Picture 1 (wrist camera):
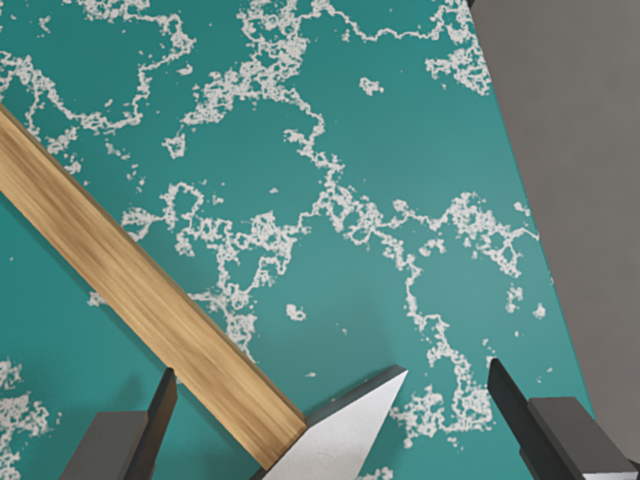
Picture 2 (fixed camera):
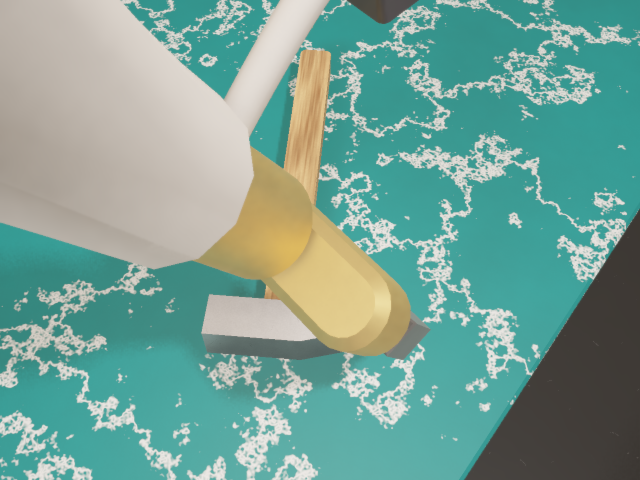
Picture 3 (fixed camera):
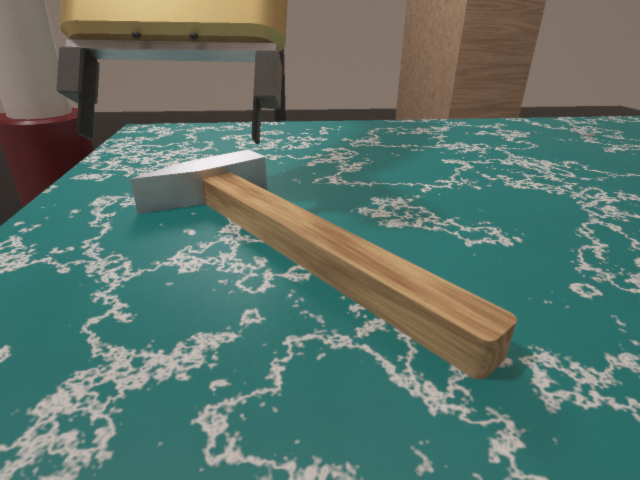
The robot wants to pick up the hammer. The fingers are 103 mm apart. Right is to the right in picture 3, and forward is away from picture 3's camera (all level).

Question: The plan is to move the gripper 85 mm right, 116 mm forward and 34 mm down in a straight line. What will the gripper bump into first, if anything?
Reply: Nothing
